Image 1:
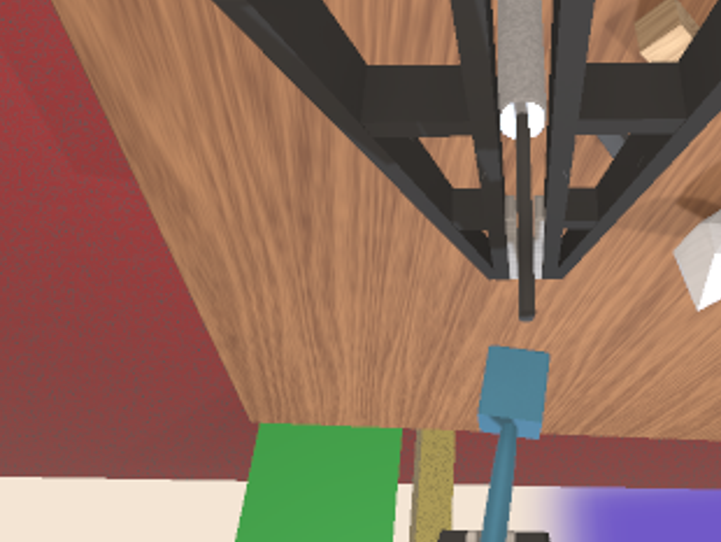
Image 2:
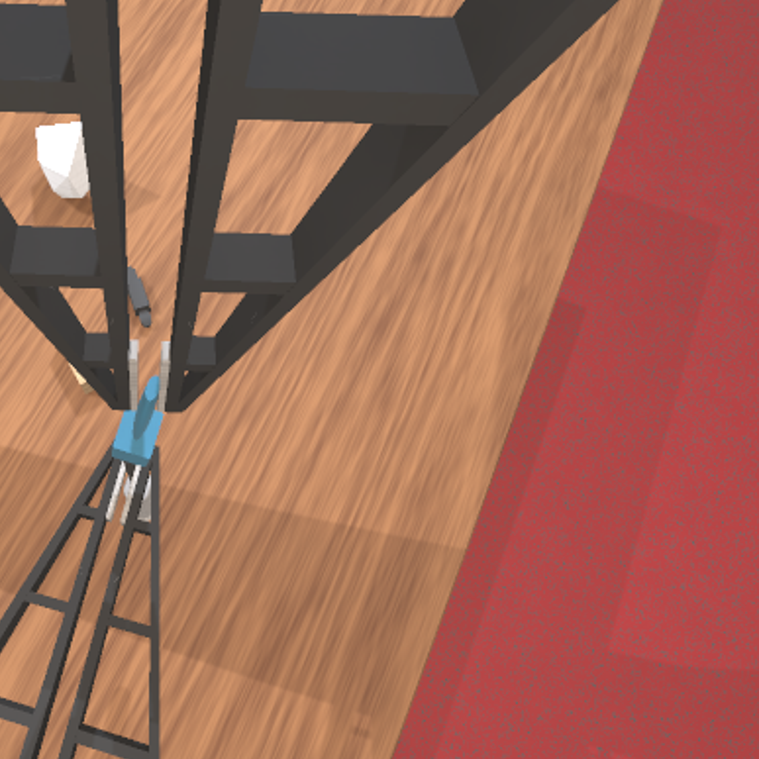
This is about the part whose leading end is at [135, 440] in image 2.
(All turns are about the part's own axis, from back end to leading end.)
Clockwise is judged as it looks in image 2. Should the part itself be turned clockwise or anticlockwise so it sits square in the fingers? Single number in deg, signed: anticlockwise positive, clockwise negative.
15
